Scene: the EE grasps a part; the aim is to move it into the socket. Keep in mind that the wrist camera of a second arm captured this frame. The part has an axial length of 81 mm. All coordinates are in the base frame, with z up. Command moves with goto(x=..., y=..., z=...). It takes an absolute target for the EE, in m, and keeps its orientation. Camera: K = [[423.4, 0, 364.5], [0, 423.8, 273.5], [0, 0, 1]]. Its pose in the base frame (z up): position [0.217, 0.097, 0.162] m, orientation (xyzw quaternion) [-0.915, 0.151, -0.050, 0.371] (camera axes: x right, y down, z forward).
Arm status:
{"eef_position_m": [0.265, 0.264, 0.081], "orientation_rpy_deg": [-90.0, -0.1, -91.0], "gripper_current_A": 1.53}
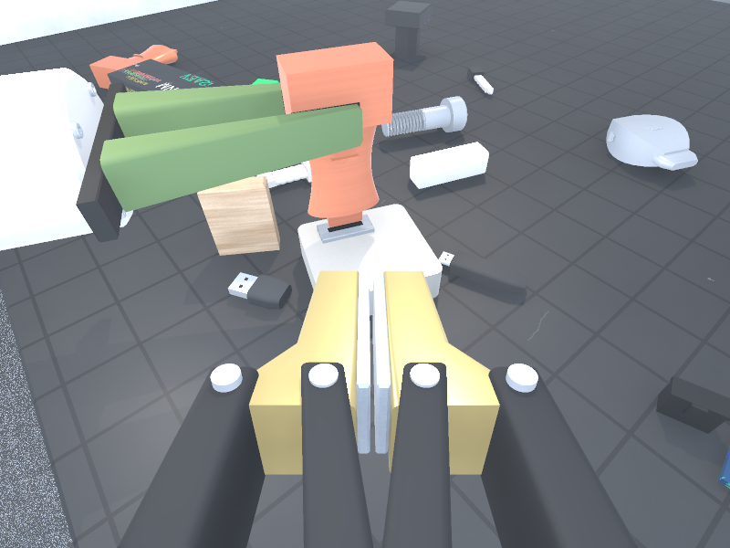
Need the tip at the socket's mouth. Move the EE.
goto(x=0.265, y=0.264, z=0.078)
